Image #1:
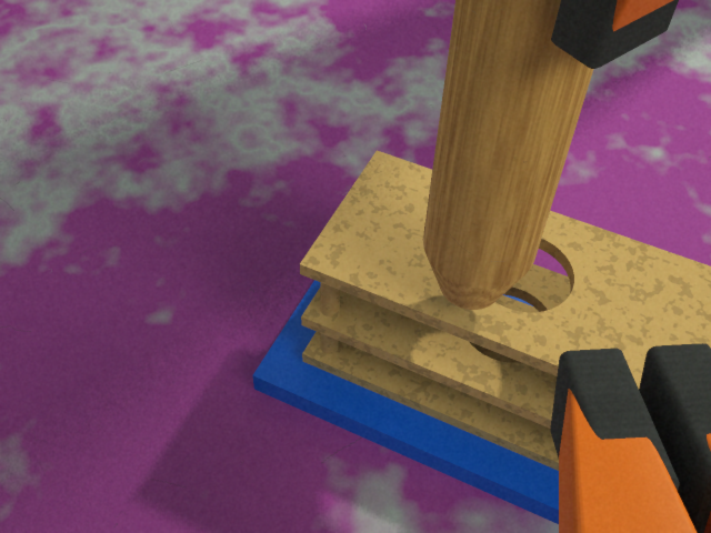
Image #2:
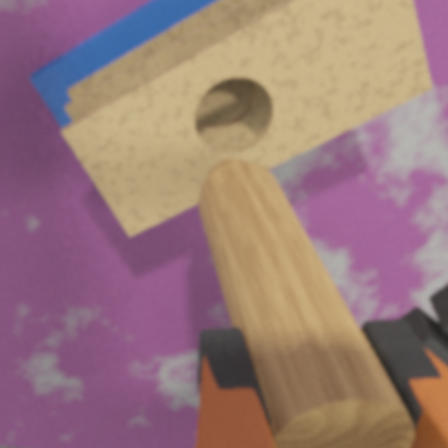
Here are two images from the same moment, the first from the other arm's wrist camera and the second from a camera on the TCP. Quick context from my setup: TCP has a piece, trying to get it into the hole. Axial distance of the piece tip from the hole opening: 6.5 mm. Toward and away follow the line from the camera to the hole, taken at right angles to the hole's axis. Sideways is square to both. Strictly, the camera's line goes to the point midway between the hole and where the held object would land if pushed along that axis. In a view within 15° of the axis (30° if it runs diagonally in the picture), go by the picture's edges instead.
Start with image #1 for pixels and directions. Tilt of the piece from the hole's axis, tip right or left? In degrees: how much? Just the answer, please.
Right, 1°
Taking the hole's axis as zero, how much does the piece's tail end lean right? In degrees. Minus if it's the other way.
-1
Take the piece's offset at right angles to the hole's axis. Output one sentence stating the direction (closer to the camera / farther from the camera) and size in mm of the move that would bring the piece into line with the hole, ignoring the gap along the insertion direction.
Move it 13.6 mm farther from the camera.
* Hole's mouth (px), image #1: (523, 271)
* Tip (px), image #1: (470, 285)
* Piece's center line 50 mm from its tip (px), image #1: (508, 110)
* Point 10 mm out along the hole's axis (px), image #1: (531, 243)
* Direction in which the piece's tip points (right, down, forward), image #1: [-0.03, 0.63, 0.77]
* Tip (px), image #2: (229, 177)
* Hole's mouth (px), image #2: (233, 116)
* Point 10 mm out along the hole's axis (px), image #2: (240, 129)
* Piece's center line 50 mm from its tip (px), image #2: (268, 271)
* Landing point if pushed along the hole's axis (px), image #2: (225, 168)
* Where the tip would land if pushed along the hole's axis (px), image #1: (466, 302)
